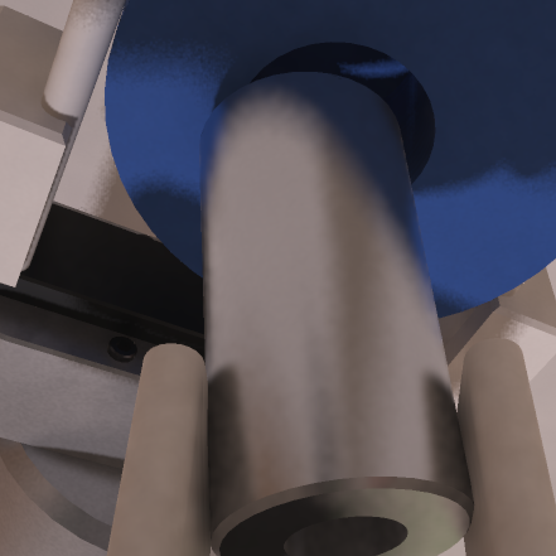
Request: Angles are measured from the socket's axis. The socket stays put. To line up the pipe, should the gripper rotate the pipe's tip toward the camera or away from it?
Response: Rotate the tip 11° away from the camera.
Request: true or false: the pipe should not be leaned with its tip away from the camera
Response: false
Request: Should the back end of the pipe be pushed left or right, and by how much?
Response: Left, 5°
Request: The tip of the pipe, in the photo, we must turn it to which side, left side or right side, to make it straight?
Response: right
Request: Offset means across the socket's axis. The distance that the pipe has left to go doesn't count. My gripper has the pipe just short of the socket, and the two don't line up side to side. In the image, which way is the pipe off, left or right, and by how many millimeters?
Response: Left, 4.5 mm
